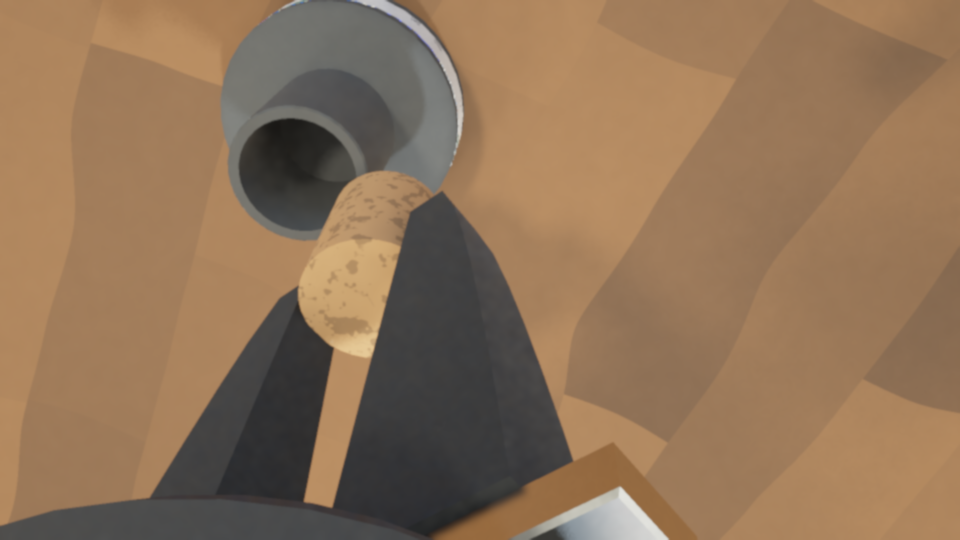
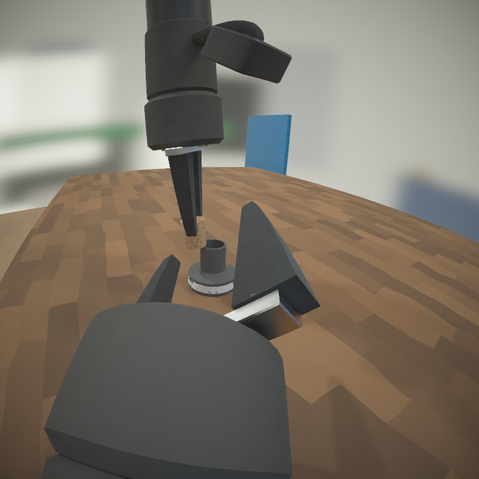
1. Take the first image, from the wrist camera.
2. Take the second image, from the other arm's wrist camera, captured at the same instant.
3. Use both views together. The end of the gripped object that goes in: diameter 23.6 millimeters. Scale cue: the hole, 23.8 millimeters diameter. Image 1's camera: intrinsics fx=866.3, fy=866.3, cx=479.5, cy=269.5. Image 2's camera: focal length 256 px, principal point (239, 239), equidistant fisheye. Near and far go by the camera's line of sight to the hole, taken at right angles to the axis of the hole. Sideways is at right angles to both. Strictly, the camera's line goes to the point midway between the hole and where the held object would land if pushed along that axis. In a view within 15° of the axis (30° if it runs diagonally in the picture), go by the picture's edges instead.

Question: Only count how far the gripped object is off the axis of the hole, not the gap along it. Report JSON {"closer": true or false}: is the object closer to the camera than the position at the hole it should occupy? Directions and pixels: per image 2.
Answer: {"closer": true}

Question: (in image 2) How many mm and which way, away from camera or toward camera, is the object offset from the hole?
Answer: 7 mm toward the camera.

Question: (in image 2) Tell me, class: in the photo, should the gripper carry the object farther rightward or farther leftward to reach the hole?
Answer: It should carry it farther rightward.

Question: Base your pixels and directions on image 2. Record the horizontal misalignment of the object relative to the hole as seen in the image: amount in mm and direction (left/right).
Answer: 18 mm left

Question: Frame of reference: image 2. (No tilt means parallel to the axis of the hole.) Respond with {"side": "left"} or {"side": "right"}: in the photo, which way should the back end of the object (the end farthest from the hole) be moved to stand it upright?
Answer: {"side": "right"}

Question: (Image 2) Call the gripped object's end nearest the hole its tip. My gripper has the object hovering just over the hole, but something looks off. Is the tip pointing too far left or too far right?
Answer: Too far right.
